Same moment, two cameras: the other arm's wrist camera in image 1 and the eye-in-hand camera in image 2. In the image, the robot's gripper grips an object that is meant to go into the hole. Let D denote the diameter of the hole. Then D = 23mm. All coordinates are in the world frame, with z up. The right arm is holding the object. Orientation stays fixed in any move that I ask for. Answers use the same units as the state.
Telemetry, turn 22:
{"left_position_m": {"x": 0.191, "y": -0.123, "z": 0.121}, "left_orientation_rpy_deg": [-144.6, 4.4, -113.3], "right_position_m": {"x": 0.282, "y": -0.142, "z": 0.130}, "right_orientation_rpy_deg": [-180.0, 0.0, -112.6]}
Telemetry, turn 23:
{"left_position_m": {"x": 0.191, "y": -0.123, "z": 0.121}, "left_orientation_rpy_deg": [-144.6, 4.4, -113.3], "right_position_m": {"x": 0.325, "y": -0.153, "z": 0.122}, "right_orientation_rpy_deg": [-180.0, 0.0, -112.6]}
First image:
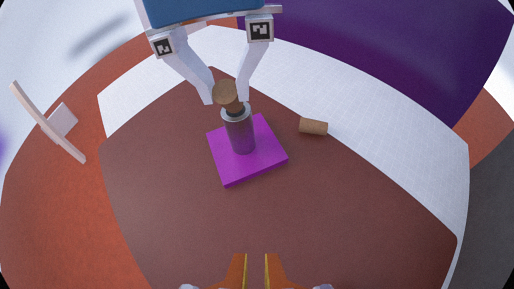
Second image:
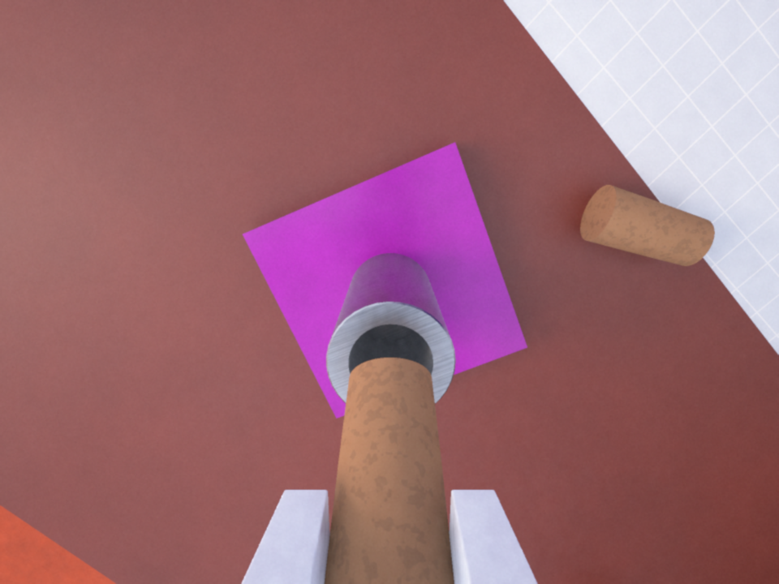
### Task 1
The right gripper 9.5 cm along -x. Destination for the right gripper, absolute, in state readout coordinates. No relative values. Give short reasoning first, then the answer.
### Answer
Now at {"x": 0.325, "y": -0.153, "z": 0.122}
Move by {"x": -0.095, "y": 0.000, "z": 0.000}
x: 0.325 - 0.095 = 0.230
y: -0.153 + 0.000 = -0.153
z: 0.122 + 0.000 = 0.122
=> {"x": 0.230, "y": -0.153, "z": 0.122}
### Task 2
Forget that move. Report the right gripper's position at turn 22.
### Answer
{"x": 0.282, "y": -0.142, "z": 0.130}
